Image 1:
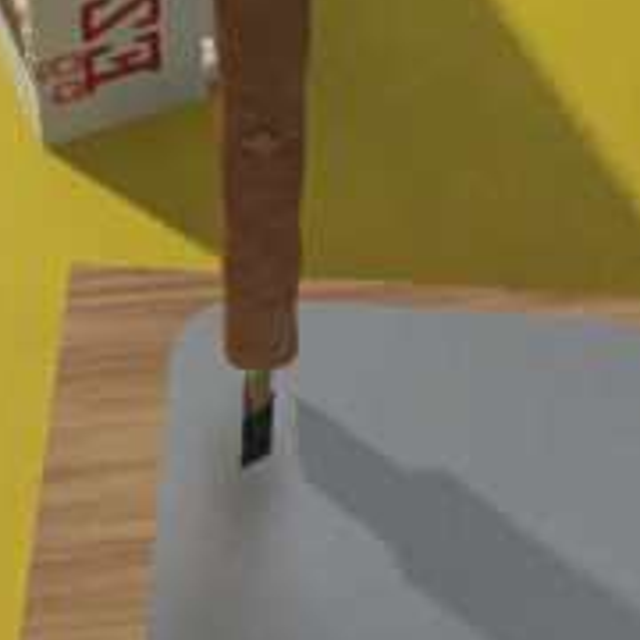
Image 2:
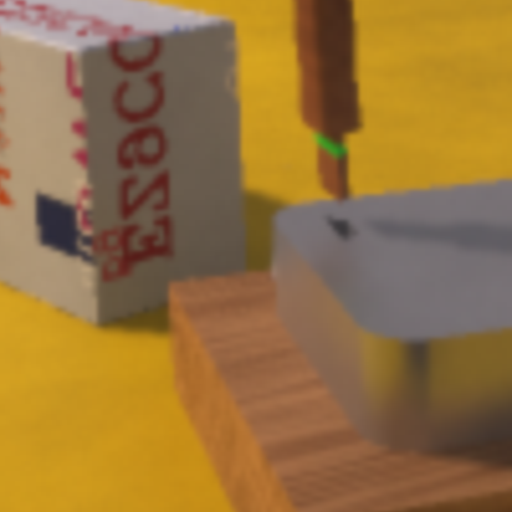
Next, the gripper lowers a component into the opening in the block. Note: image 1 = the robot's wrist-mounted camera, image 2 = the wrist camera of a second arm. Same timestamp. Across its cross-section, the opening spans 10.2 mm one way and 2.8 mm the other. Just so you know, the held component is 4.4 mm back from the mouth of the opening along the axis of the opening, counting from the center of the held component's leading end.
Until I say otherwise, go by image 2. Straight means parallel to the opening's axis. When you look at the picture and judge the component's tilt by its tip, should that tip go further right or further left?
The tip should go further left.
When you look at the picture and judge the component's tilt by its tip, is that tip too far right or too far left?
The tip is too far right.
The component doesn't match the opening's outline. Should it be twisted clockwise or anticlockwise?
clockwise
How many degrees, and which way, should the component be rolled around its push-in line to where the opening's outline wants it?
5° clockwise.
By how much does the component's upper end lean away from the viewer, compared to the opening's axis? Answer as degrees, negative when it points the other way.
-1
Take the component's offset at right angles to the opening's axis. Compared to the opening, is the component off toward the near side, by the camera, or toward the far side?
Toward the far side, 2.2 mm.
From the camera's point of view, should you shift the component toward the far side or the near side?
The near side
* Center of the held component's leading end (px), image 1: (258,374)
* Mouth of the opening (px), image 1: (258,421)
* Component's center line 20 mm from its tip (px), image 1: (259,249)
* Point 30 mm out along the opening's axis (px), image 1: (276,235)
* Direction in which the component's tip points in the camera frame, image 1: [-0.01, 0.61, 0.80]
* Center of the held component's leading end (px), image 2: (336,193)
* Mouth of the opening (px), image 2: (343,227)
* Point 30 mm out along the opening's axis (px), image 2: (338,17)
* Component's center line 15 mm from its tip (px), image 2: (328,90)
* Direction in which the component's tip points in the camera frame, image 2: [0.05, 0.95, 0.30]
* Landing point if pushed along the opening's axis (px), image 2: (337,223)
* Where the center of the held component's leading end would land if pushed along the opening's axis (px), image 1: (256,397)
